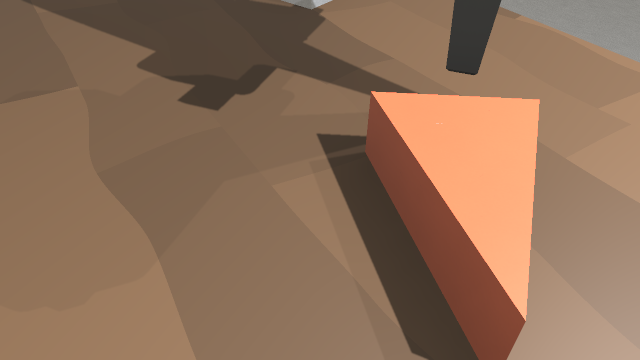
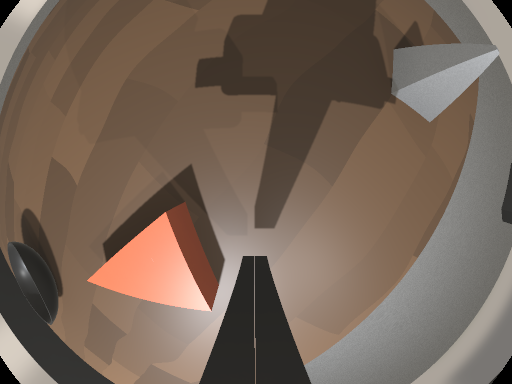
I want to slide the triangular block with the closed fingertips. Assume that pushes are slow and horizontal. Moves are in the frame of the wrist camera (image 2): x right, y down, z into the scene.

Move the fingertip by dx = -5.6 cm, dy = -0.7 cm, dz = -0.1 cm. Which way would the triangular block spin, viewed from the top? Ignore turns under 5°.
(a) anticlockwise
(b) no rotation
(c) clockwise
a

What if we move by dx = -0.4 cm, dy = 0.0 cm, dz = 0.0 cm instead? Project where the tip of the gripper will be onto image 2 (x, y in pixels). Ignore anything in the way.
[248, 265]
